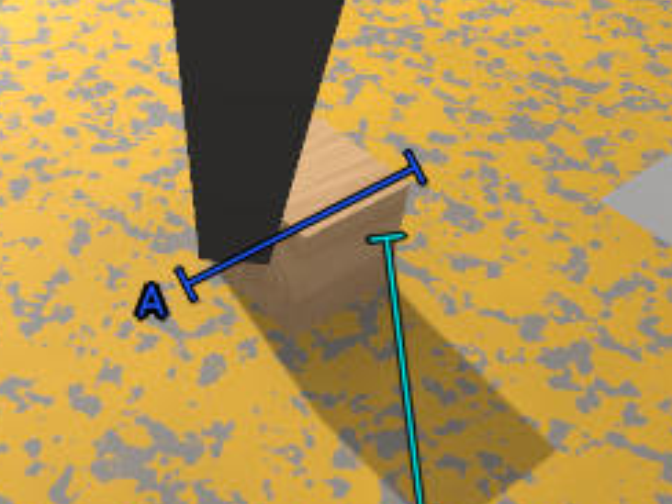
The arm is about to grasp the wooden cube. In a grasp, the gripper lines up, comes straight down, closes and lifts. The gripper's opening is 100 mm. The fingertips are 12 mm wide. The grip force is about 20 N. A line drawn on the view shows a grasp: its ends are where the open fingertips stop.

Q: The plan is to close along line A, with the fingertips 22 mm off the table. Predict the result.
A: It's held firmly, and lifts cleanly.
